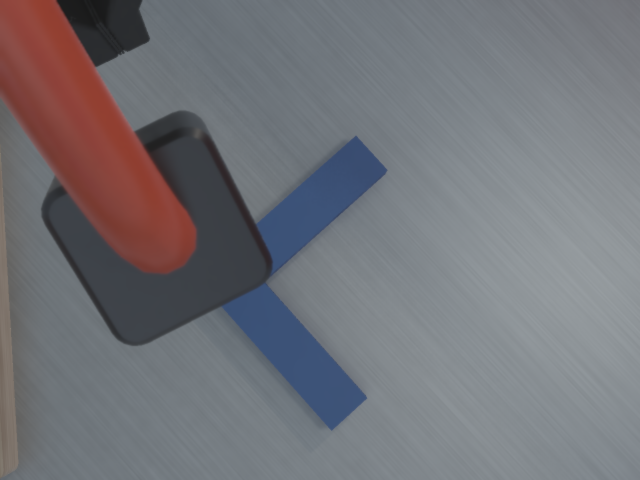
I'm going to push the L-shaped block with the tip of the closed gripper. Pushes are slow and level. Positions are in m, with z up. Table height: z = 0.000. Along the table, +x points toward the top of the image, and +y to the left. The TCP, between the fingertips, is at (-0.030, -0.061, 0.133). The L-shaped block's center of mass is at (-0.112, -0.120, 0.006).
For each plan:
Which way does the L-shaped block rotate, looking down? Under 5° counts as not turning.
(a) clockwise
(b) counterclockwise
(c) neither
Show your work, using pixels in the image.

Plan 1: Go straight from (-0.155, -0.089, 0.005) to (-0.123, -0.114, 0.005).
Center of mass: (294, 278)
Path: (228, 367) to (282, 300)
Looking along the push, its line passes 0.002 m right of the center of mass.
That leaves almost no lever to turn it.
Answer: c
